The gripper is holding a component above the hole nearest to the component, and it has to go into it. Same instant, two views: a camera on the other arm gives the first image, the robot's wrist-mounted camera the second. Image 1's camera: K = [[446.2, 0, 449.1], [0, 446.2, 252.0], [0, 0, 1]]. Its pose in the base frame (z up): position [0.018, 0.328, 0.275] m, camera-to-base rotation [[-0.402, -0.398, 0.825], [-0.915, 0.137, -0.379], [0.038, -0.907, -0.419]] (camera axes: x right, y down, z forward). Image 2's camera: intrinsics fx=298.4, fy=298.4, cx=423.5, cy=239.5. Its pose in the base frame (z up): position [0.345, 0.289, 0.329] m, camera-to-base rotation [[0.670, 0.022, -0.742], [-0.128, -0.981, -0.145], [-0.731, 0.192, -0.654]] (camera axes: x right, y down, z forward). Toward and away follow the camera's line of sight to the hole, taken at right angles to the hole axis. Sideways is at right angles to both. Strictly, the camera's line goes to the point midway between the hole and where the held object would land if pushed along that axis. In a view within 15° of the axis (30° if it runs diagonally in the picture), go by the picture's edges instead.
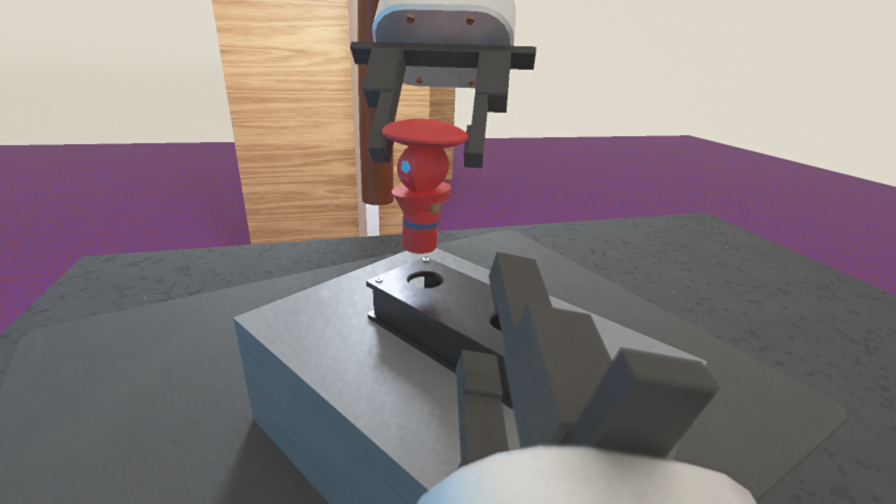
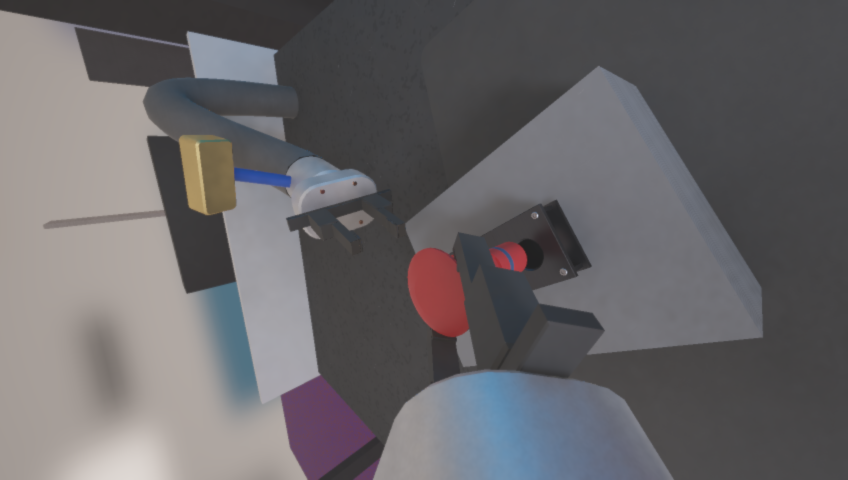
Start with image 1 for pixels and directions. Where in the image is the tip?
(419, 246)
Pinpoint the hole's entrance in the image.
(425, 279)
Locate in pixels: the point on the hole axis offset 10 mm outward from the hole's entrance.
(425, 264)
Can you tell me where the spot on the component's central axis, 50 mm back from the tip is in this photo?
(423, 162)
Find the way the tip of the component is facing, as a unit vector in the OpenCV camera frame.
[-0.08, 0.90, 0.42]
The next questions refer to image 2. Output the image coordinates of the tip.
(512, 257)
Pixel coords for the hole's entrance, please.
(527, 254)
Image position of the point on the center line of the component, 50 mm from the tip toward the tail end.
(459, 282)
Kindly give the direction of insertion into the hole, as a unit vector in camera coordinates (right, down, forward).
[0.73, -0.19, 0.65]
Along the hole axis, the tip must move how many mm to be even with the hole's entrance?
21.5 mm
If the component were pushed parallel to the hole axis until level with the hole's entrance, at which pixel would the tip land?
(529, 249)
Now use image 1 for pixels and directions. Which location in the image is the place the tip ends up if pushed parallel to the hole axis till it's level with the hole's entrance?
(418, 279)
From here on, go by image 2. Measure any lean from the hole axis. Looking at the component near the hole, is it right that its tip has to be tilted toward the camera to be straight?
No
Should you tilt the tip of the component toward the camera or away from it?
away
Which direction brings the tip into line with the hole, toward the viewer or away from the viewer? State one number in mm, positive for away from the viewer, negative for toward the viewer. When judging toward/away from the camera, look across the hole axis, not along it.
3.0
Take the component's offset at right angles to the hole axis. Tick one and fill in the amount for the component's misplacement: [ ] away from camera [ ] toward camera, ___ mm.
Toward camera, 3.0 mm
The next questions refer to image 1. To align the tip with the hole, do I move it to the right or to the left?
right
